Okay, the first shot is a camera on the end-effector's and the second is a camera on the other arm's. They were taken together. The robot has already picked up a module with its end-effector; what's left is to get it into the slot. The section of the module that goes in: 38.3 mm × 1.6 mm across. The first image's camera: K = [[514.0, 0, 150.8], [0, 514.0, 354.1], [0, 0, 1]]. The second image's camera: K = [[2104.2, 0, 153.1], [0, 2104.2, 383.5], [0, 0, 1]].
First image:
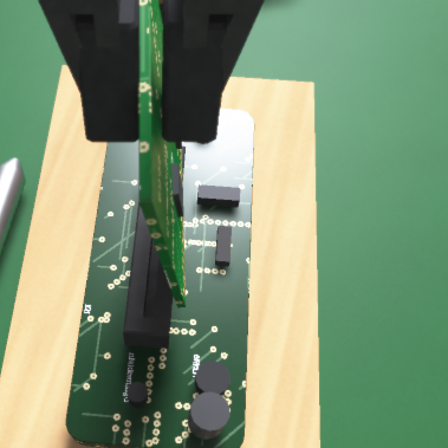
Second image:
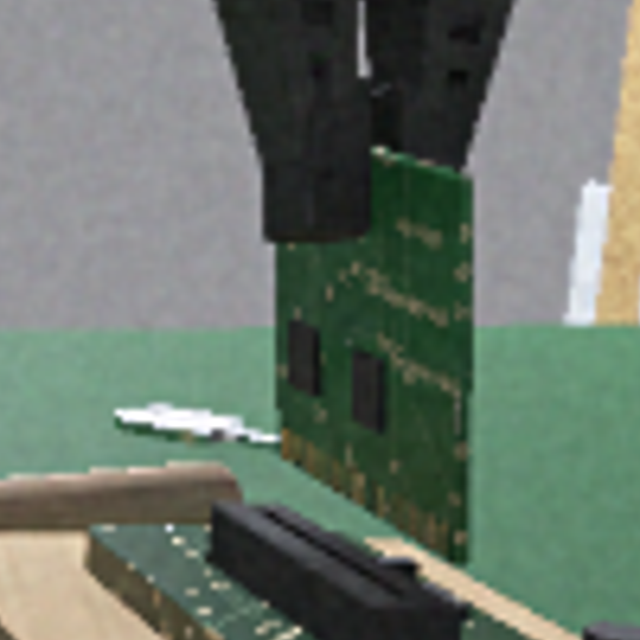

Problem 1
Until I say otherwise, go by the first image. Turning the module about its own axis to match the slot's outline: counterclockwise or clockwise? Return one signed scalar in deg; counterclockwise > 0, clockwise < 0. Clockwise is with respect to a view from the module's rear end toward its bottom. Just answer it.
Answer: -5

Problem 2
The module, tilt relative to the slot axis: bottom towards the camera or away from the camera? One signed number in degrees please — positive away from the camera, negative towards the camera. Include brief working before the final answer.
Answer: If it were straight, the module would be seen about 35° from end-on
It's seen about 30° from end-on
Its rear end leans 35 - 30 = 5° towards the camera, so its bottom points away from the camera
=> 5
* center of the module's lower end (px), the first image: (179, 217)
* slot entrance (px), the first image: (156, 232)
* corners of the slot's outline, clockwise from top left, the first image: (160, 156), (168, 156), (152, 317), (142, 316)
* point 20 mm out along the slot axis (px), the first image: (157, 166)
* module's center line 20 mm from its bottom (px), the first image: (165, 155)
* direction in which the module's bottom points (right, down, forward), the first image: [0.17, 0.25, 0.95]
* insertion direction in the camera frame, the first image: [0.00, 0.33, 0.94]
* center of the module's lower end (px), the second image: (366, 507)
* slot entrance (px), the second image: (326, 549)
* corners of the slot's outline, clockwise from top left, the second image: (251, 508), (267, 509), (415, 597), (396, 597)
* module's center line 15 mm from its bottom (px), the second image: (366, 370)
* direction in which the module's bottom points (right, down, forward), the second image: [0.03, 0.96, 0.29]
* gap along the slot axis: 4.4 mm
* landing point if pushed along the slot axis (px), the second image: (362, 548)
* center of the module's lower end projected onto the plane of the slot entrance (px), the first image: (178, 229)

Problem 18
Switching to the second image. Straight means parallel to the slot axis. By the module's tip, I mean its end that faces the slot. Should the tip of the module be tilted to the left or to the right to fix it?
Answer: The tip should be tilted to the left.
